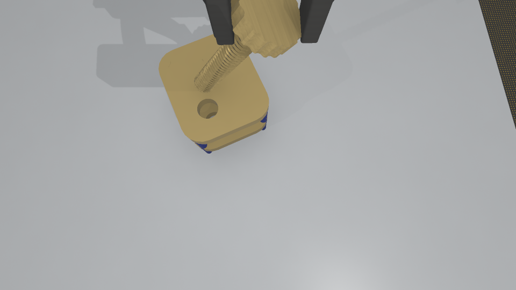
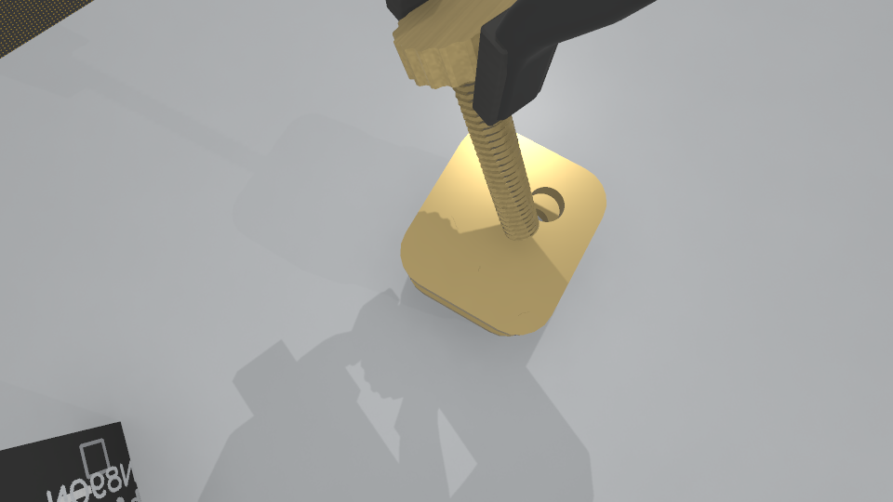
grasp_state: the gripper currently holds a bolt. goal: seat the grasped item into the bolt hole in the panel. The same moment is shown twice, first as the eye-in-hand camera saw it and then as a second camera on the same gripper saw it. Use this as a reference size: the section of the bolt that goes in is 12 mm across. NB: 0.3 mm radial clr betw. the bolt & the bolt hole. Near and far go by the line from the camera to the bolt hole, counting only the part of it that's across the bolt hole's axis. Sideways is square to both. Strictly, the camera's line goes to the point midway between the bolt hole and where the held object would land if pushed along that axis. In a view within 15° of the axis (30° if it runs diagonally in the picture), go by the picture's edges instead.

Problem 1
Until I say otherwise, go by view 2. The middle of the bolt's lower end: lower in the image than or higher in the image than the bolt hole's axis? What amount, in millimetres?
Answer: Lower, 9.6 mm
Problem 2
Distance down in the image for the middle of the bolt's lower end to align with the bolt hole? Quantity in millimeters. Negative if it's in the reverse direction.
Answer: -9.6
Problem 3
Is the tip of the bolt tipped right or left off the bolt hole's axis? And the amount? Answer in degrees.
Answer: Right, 19°
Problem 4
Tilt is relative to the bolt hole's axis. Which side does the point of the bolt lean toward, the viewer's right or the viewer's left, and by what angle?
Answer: The viewer's right, 19°
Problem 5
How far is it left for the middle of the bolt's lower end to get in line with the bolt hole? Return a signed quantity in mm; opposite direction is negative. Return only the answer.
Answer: -9.7
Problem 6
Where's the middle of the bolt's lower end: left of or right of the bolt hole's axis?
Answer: Left
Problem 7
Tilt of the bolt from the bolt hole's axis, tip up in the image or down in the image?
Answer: Down
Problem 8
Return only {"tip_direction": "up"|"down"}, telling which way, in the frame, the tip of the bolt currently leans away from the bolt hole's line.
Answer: {"tip_direction": "down"}
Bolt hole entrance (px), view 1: [207, 108]
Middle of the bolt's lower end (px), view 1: [203, 83]
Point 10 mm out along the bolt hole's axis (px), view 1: [204, 102]
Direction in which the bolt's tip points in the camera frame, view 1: [-0.54, 0.18, 0.82]
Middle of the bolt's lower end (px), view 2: [521, 227]
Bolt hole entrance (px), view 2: [546, 204]
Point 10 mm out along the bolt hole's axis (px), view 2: [553, 194]
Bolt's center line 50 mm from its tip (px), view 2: [481, 95]
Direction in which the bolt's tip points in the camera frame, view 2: [0.32, 0.60, 0.73]
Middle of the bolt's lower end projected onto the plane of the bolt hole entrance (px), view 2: [518, 231]
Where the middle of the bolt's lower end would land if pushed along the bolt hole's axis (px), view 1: [205, 87]
